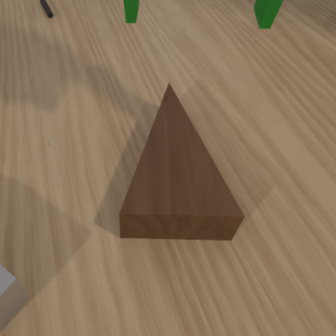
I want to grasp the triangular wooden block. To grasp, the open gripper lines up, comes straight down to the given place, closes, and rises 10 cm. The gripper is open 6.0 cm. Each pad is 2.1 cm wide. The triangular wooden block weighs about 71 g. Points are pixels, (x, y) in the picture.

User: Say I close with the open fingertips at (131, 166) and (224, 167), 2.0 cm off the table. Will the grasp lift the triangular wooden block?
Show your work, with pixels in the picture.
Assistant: Way in: clear.
The fingers overlap it by 1.0 cm from their tips.
Width at the pads: 4.9 cm
Once gripped, the pads press on it about 15° from head-on.
Weight: about 71 g
Center of mass: (173, 174), 0.2 cm horizontally from the middle of where it's gripped
The pads can hold that.
Answer: Yes
